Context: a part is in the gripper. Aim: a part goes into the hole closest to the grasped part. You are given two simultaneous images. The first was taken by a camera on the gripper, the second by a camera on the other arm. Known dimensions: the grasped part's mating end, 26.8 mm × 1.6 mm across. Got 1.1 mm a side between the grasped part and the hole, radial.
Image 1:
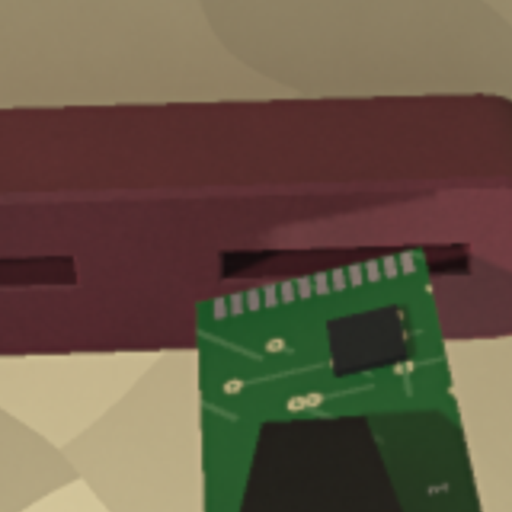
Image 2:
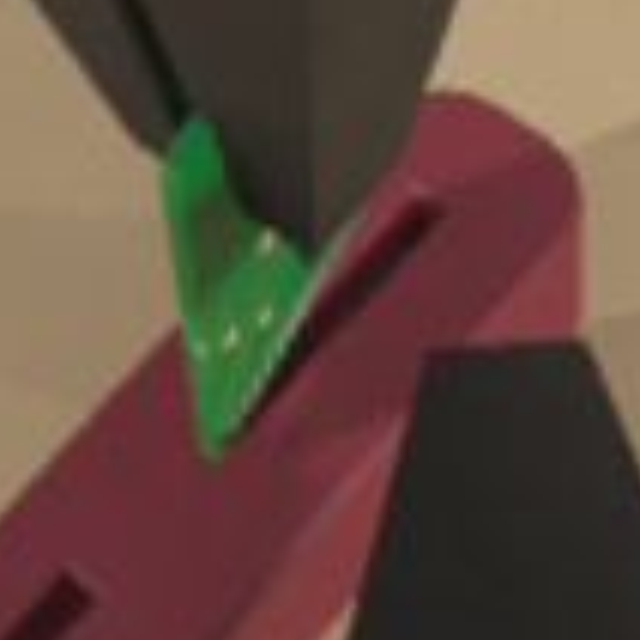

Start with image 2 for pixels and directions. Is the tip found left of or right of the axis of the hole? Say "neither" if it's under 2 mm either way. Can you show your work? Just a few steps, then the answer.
Tip at (286, 328), hole at (325, 312)
Gap along the axis ≈ 3.5 mm
Pushed straight in, it lands at (290, 347)
Its miss has a component of 41.0 px left
Scale that way ≈ 11.45 px/mm
Offset = 41.0 / 11.45 = 3.6 mm
So: left

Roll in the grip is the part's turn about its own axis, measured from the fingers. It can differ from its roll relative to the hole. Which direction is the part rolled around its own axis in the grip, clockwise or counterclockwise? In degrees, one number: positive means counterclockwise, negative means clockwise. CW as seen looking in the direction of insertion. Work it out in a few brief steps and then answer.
Across its tip, its midline runs from (278, 325) to (294, 332)
Square in the fingers, that would run from (279, 323) to (293, 334)
So it's rolled about 11° counterclockwise
So: 11

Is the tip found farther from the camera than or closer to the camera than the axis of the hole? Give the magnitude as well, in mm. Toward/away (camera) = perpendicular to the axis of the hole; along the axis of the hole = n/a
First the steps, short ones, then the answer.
Image 2: tip at (286, 328), hole at (325, 312)
Image 1: tip at (309, 279), hole at (346, 263)
Let g be the gap along the axis, d the offset away from image 2's camera, and s the offset to the right in image 2
s ≈ -3.6 mm
In image 2 it looks -0.7 mm out along the axis: 0.48 g + 0.88 d + 0.02 s = -0.7
In image 1 it looks 1.5 mm out along the axis: 0.55 g - 0.6 d + 0.57 s = 1.5
Solving: g = 3.6 mm, d = -2.7 mm
So: closer, 2.7 mm

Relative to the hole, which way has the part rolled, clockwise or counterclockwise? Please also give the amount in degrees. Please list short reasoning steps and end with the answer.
Across its tip, its midline runs from (278, 325) to (294, 332)
Matched to the hole, that would run from (279, 323) to (293, 334)
So it's rolled about 13° counterclockwise
So: counterclockwise, 13°

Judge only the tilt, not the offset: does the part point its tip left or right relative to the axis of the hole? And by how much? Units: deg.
left, 4°

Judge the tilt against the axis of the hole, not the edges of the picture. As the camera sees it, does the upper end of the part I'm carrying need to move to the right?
No
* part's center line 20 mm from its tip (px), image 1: (325, 397)
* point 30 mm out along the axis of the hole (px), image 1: (363, 426)
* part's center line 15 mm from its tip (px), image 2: (280, 242)
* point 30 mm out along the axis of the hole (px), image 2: (288, 124)
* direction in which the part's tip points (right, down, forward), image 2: [-0.07, 0.41, 0.91]
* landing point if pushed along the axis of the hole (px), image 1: (308, 263)

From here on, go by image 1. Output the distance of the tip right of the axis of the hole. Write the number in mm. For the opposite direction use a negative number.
-4.4

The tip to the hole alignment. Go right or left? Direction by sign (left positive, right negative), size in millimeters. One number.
-4.4
